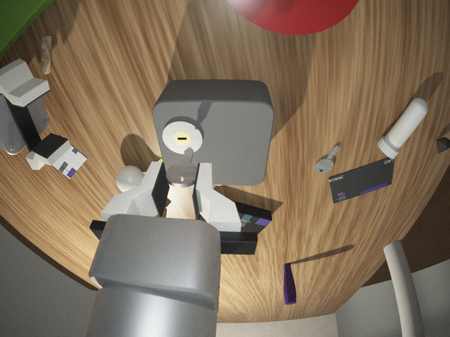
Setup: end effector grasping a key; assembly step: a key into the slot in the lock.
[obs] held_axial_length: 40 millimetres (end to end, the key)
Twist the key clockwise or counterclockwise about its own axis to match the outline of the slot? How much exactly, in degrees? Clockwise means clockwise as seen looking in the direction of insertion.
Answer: Hard to tell from this view: probably between 21 degrees clockwise and 12 degrees counterclockwise. I'd look again from closer, or from another side.

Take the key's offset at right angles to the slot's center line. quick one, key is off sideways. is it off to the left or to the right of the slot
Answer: to the right

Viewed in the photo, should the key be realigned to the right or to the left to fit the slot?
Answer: Left

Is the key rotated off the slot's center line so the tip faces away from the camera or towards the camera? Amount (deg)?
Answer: away, 5 degrees

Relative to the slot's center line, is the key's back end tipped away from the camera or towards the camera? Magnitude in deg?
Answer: towards, 5 degrees

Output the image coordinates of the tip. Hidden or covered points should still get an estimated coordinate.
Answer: [189, 148]

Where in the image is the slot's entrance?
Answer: [182, 138]

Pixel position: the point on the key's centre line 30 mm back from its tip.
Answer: [182, 175]

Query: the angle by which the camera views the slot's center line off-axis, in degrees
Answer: 38 degrees

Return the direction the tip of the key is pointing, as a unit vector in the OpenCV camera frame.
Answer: [0.02, -0.62, 0.78]

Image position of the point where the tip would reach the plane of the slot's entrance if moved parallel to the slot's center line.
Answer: [191, 142]

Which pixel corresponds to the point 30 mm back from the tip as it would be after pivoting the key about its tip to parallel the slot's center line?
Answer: [182, 178]

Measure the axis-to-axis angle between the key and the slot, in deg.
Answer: 5 degrees
